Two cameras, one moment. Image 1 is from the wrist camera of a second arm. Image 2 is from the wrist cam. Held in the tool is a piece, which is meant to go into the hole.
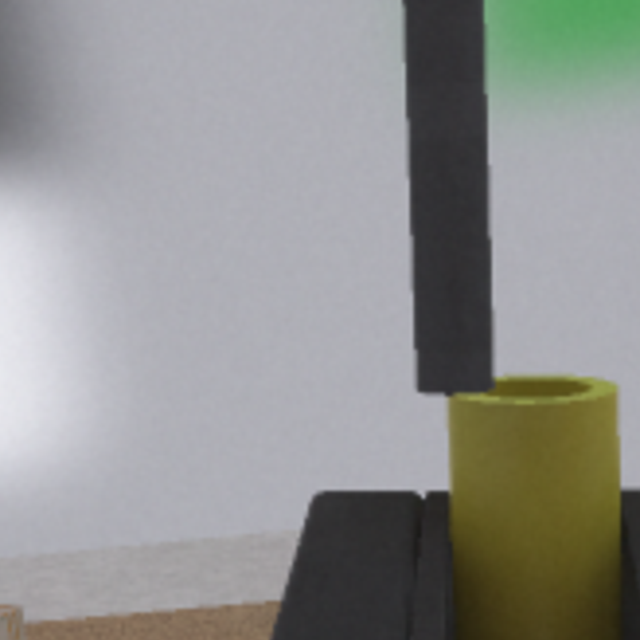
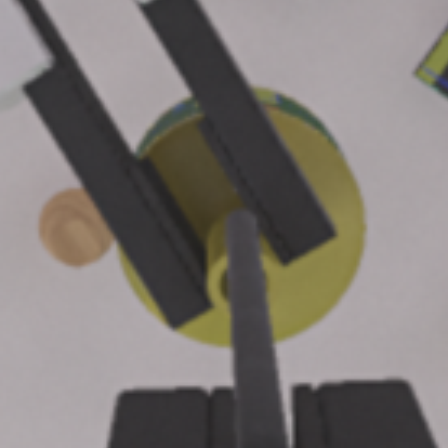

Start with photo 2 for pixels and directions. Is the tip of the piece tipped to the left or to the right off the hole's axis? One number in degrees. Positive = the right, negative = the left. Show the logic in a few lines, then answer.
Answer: Tip at [240, 224]
50 mm back along its center line: [249, 312]
If it were straight, that would be at [249, 312]
The difference has a component of 0.0 px to the left
At about 6.95 px/mm, that's 0.0 / 6.95 = 0.0 mm
Its rear end leans asin(0.0 / 50) = 0° that way
=> 0
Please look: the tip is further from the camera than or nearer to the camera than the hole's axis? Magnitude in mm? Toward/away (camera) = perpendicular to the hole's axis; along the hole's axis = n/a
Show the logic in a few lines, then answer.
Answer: Photo 2: tip at [240, 224], hole at [244, 284]
Photo 1: tip at [455, 388], hole at [531, 388]
Let g be the gap along the axis, d the offset away from photo 2's camera, and s the offset to the right in photo 2
s ≈ 0.4 mm
In photo 2 it looks -11.3 mm out along the axis: 0.31 g + 0.95 d = -11.3
In photo 1 it looks 0.1 mm out along the axis: 0.99 g + 0.15 d + 0.07 s = 0.1
Solving: g = 2.0 mm, d = -12.5 mm
=> Nearer, 12.5 mm
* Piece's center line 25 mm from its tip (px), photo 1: [444, 41]
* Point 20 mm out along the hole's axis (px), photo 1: [525, 137]
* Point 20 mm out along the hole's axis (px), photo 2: [247, 319]
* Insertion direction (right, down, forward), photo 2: [0.09, -0.31, 0.95]
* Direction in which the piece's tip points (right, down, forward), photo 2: [0.09, -0.31, 0.95]
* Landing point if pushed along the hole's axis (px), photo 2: [240, 221]
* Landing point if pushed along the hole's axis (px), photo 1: [456, 415]
